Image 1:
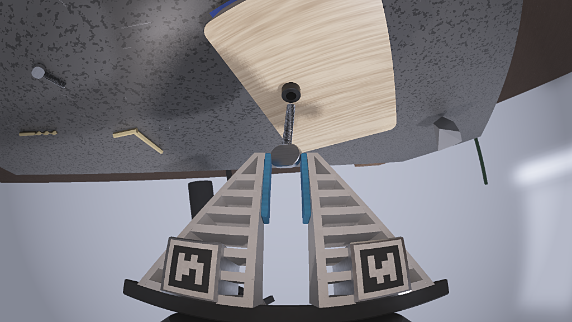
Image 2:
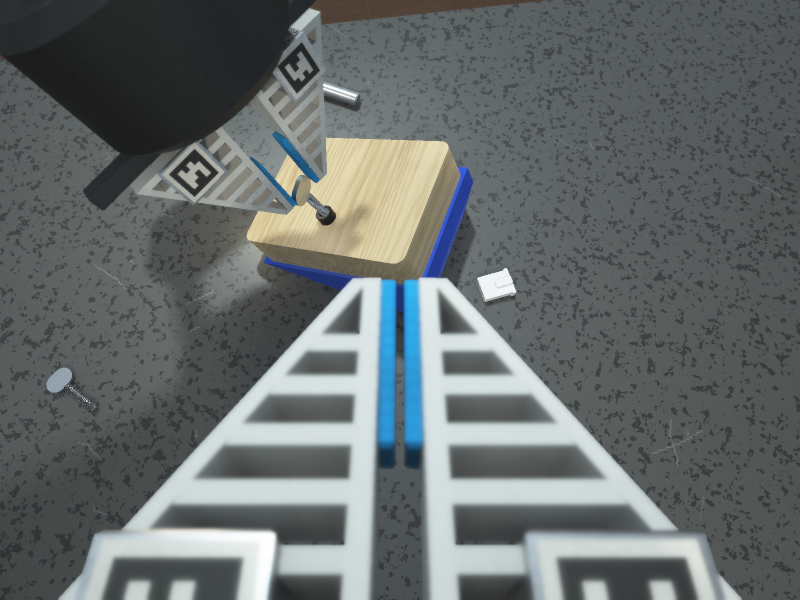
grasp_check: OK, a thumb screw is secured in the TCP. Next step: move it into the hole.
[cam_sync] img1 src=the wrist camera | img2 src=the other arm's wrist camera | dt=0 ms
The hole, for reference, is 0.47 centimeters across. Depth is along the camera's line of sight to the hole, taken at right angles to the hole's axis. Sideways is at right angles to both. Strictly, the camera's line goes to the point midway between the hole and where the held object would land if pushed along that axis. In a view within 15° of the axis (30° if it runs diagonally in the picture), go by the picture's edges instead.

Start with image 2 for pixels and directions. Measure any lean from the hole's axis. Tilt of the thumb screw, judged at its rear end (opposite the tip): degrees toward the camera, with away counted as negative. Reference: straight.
14°

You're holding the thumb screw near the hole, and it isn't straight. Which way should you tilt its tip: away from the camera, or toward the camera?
toward

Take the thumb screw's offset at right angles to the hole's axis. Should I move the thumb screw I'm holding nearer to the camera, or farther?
I should move it farther.

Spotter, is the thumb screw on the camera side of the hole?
Yes
